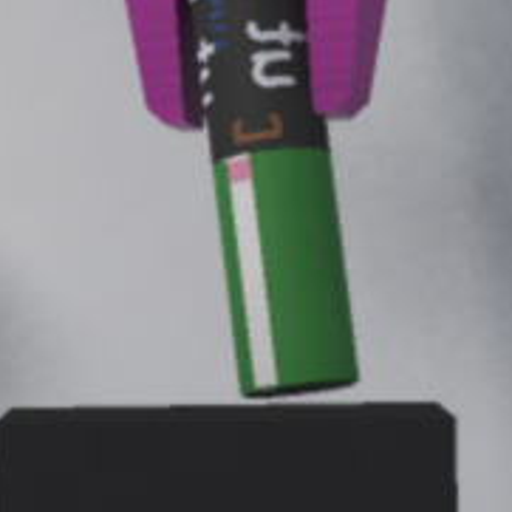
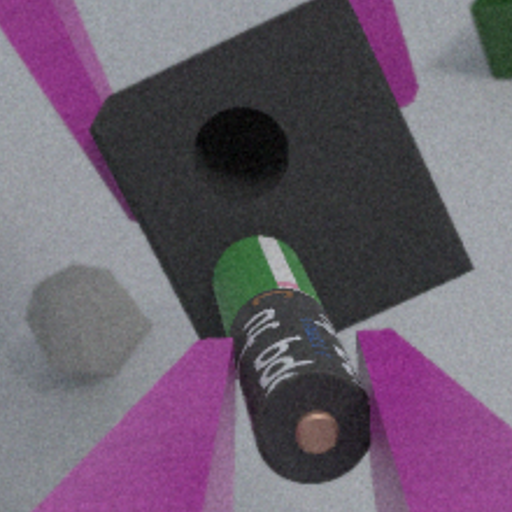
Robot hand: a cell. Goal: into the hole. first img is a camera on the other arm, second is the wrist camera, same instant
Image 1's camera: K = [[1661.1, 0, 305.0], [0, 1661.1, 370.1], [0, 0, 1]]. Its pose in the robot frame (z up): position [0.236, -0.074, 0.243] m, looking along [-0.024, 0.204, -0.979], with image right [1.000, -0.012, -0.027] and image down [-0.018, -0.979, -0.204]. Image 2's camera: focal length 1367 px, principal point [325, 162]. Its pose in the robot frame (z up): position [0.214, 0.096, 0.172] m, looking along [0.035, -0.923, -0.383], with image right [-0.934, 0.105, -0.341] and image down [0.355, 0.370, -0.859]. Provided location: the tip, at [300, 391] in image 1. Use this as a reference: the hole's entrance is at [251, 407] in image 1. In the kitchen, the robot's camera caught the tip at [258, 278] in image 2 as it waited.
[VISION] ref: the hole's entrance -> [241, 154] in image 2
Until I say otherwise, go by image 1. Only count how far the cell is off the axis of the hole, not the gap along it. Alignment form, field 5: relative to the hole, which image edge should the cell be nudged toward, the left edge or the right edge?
Left edge

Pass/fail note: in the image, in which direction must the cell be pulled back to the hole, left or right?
Left

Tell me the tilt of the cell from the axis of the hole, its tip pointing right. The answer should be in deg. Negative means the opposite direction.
+6

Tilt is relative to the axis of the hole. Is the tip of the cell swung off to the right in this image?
Yes.

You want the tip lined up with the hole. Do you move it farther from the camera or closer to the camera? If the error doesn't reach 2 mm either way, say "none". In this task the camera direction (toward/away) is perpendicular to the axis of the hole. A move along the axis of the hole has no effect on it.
closer

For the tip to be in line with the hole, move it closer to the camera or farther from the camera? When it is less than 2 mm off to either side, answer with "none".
closer
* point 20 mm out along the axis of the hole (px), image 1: [247, 153]
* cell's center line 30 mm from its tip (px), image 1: [258, 53]
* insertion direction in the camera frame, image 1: [0.02, 1.00, -0.05]
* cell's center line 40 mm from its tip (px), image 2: [308, 411]
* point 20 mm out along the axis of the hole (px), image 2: [239, 199]
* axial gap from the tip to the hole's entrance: 2 mm
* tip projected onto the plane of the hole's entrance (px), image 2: [257, 274]
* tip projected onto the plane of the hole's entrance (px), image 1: [300, 411]

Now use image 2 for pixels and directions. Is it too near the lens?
No

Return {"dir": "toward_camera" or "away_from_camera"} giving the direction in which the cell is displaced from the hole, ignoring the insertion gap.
{"dir": "away_from_camera"}
